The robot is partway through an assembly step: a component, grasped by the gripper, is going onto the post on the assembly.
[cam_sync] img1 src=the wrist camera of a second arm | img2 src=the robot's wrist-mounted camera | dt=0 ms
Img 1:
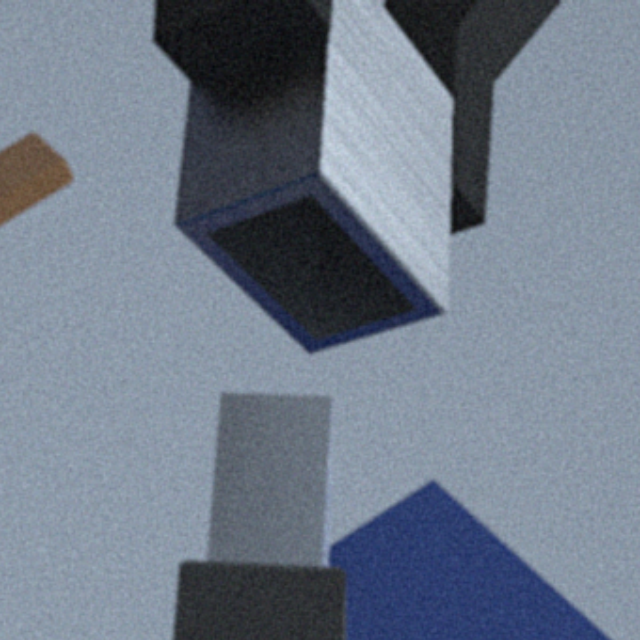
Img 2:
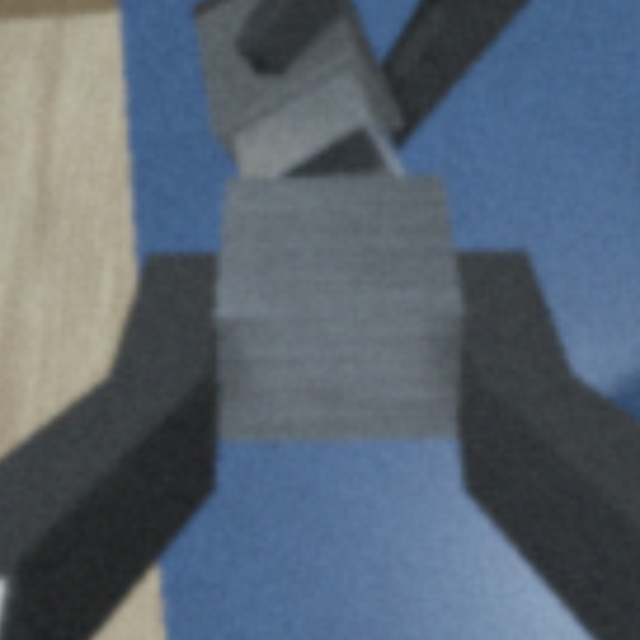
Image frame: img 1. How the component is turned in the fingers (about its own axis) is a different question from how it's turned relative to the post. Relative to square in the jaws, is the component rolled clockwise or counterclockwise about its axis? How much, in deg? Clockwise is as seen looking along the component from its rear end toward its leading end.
0°
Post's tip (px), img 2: (325, 183)
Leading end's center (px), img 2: (334, 234)
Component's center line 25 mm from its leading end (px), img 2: (338, 358)
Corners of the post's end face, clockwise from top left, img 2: (243, 191), (369, 117), (406, 176), (283, 247)

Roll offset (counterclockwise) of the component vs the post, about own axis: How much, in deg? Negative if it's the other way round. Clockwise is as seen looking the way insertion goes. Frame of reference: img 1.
-30

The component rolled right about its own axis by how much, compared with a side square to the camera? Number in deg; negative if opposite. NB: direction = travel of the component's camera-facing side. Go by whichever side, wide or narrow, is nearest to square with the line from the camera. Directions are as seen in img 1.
-33
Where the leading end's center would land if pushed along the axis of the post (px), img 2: (316, 170)
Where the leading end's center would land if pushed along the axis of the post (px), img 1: (303, 436)
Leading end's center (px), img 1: (314, 272)
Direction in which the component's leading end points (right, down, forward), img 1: [-0.10, 0.90, -0.44]

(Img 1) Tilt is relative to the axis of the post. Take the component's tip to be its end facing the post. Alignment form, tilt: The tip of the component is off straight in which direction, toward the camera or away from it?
The tip is off straight by 8° toward the camera.
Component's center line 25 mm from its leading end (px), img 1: (326, 81)
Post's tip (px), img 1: (279, 435)

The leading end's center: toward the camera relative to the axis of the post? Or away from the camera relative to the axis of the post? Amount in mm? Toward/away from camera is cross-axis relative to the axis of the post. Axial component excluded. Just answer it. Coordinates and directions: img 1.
Toward, 0.1 mm
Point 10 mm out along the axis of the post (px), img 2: (335, 218)
